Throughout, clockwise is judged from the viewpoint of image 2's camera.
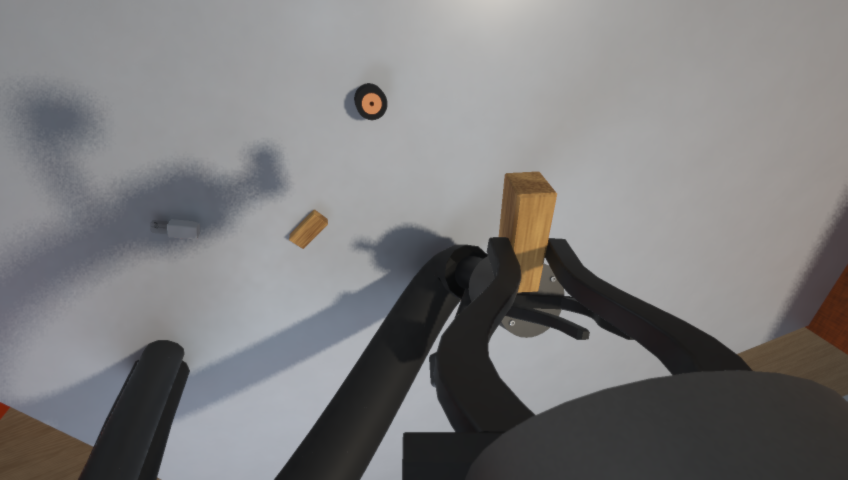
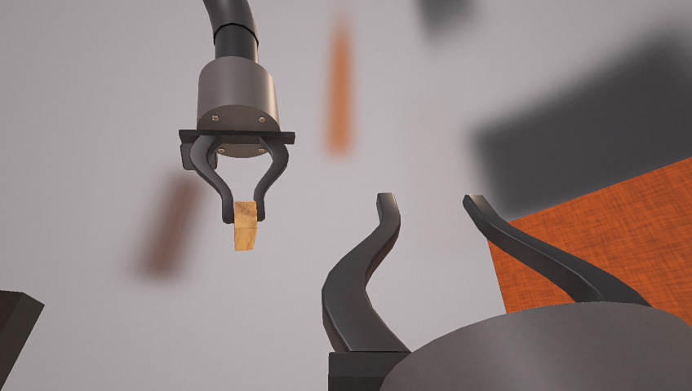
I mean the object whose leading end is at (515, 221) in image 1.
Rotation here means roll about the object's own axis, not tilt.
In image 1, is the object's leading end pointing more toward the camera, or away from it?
Away

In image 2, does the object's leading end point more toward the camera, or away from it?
Toward

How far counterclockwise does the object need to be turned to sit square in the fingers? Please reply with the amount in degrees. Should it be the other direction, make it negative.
5
